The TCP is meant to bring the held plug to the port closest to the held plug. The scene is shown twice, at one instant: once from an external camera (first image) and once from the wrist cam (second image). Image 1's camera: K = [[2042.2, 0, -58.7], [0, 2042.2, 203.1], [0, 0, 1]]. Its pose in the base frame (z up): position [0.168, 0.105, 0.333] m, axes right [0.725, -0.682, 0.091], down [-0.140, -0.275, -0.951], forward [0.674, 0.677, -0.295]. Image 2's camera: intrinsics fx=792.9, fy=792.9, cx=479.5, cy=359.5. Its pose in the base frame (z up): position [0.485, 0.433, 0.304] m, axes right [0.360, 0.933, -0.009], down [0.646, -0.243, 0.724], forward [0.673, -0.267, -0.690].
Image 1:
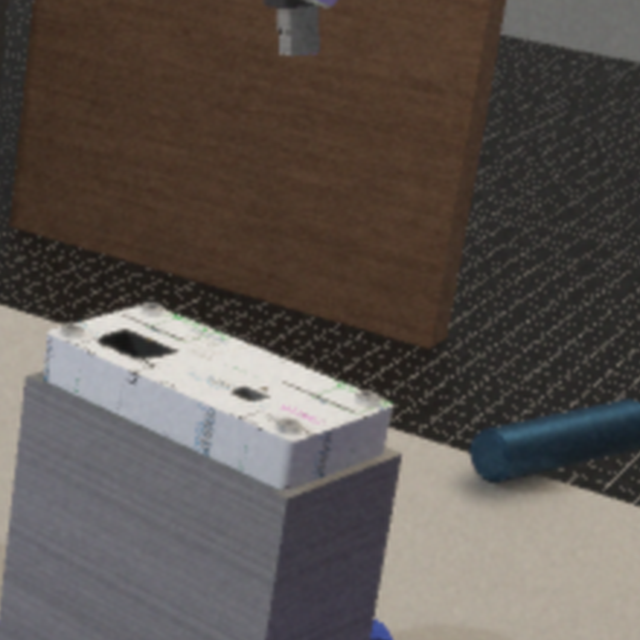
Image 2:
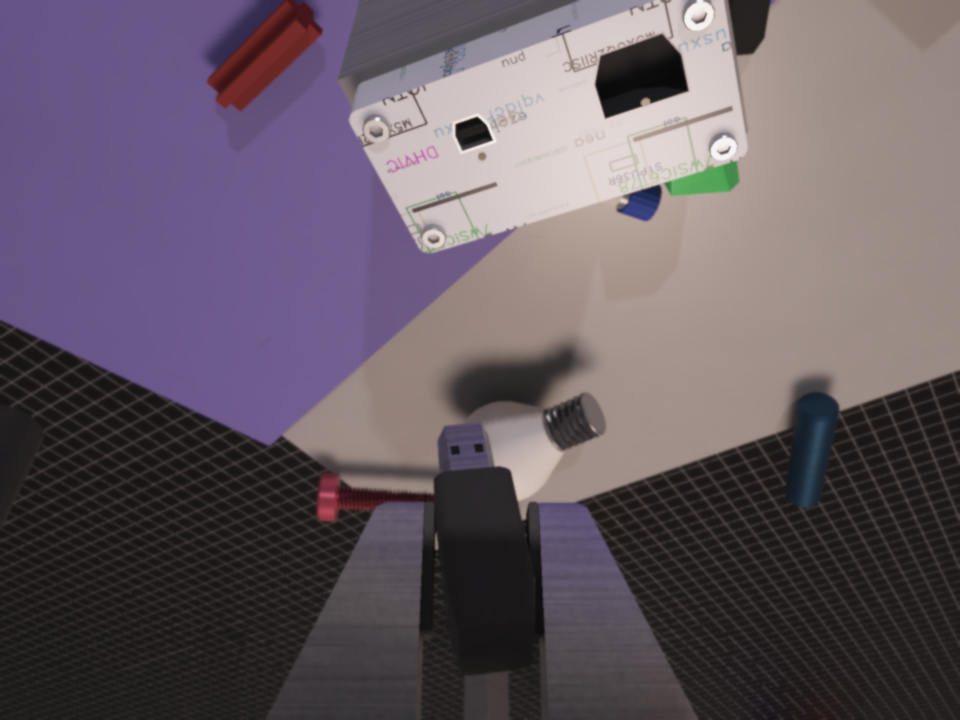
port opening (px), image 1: [248, 394]
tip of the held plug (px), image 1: [298, 53]
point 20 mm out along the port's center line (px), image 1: [259, 322]
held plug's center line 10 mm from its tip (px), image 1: [296, 12]
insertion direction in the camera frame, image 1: [-0.09, 0.95, 0.30]
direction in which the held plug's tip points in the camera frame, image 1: [0.09, 0.97, 0.22]
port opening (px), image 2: [472, 133]
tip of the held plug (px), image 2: [463, 440]
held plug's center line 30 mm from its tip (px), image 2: [489, 605]
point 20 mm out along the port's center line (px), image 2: [470, 181]
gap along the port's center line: 0.0908 m
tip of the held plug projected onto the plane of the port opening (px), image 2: [472, 133]
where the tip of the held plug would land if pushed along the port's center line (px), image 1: [248, 394]

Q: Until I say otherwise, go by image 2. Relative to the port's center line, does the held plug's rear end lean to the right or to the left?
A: right

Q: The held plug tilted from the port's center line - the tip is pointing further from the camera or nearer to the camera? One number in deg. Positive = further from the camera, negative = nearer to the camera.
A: 8.1

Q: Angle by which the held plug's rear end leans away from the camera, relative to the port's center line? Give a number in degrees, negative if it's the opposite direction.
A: -8.1

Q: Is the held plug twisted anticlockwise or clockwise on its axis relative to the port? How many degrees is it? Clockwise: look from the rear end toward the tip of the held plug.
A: clockwise, 21.6°

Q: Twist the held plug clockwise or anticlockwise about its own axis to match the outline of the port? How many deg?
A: anticlockwise, 21.6°

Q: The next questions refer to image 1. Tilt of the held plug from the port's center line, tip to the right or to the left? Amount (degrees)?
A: right, 10.8°

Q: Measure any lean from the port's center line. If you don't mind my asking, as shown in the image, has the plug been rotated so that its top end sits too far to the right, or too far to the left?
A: Its top end sits 10.8° too far to the left.
